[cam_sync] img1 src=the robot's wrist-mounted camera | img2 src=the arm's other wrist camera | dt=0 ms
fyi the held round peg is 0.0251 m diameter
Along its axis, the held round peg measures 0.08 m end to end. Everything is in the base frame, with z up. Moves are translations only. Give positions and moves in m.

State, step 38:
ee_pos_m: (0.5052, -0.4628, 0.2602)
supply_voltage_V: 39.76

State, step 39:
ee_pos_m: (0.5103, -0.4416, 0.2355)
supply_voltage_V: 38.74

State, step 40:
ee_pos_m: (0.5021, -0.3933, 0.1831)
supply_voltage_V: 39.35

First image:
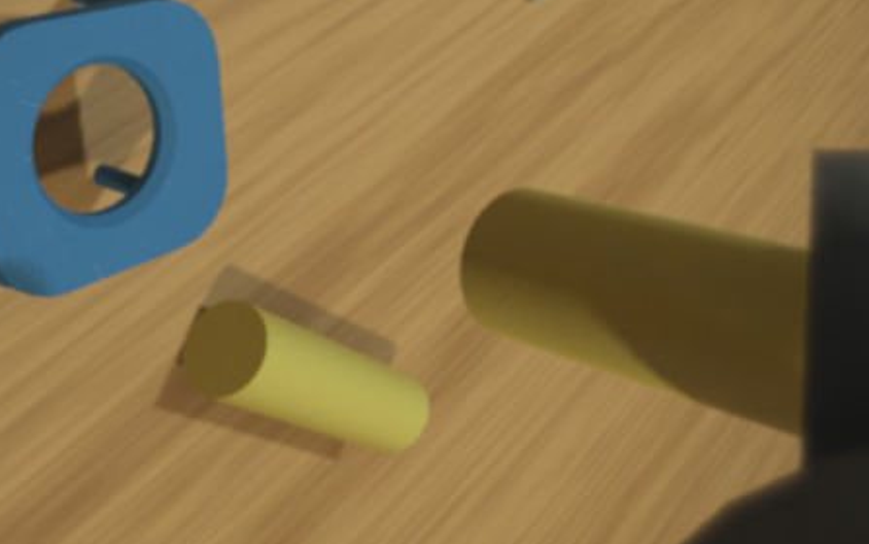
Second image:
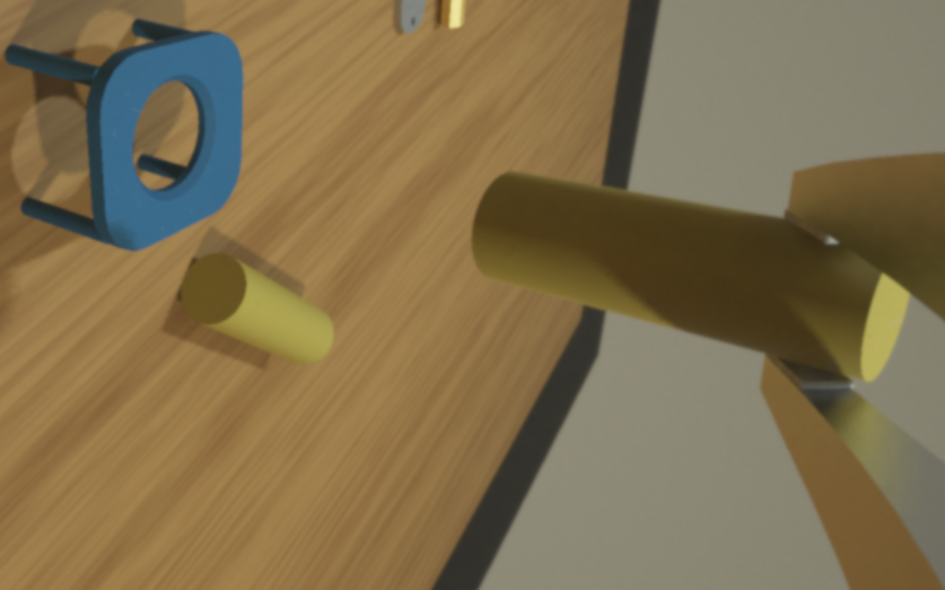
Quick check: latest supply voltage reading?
39.35 V
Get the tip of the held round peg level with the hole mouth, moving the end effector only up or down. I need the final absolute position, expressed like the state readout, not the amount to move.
(0.5021, -0.3933, 0.0938)
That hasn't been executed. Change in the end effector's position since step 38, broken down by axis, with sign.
(-0.0031, 0.0695, -0.0771)
